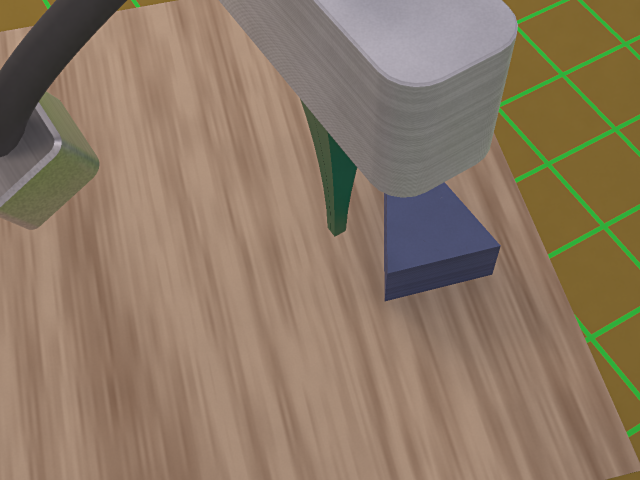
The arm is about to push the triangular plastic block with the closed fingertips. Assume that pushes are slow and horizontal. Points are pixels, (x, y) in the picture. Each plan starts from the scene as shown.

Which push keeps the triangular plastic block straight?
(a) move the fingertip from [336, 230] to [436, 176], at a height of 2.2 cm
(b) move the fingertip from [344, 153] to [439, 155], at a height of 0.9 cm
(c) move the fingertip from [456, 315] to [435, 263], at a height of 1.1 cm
(c)

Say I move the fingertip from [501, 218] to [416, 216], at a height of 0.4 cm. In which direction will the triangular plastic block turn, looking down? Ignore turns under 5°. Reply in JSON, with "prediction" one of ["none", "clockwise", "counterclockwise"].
{"prediction": "counterclockwise"}

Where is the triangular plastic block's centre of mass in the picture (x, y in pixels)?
[421, 223]

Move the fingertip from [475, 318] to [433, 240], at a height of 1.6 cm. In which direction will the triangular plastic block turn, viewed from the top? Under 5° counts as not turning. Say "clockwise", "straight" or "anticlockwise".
straight

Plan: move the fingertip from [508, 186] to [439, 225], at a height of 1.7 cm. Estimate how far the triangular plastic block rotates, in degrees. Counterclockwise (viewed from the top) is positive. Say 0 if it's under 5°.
-12

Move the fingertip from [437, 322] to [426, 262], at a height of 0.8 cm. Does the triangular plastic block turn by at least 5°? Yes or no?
No

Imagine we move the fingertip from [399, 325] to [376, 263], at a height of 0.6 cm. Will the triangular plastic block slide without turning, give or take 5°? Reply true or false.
false

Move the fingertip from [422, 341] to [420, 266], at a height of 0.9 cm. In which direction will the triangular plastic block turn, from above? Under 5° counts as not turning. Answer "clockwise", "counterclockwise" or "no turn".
no turn

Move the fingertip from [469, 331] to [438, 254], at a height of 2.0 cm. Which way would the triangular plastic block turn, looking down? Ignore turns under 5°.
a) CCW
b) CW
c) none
c

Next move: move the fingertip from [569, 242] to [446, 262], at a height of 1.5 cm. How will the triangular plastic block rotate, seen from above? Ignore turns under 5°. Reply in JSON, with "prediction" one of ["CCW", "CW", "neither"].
{"prediction": "CW"}
